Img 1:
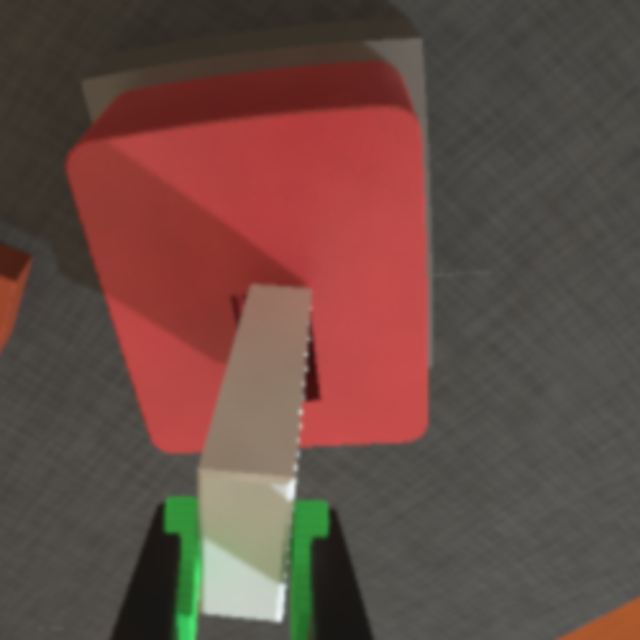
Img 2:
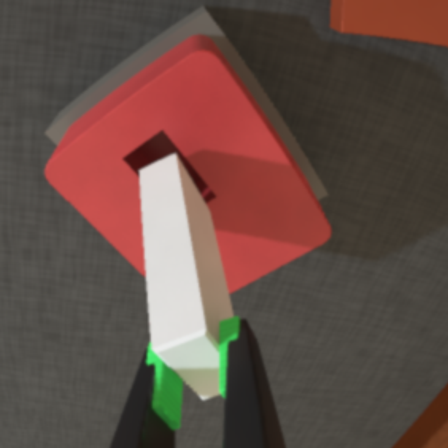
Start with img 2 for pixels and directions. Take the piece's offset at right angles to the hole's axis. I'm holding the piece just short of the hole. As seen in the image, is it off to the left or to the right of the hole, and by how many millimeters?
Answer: To the right, 2.4 mm
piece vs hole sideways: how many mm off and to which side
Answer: 2.4 mm, right
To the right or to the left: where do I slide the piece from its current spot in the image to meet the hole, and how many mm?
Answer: To the left, 2.4 mm
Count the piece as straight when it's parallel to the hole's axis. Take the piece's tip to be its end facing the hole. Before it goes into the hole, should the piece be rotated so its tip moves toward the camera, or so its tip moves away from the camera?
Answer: It should be rotated so its tip moves away from the camera.
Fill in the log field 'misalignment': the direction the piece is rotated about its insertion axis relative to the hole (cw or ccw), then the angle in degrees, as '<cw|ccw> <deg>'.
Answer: cw 10
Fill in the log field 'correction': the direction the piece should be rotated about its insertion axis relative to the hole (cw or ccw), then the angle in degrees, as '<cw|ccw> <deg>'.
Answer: ccw 10
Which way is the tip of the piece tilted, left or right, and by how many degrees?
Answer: Left, 6 degrees
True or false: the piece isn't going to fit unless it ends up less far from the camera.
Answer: True
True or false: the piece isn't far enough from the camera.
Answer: False
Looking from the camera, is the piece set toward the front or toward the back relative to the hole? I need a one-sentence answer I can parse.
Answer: It is set toward the back.
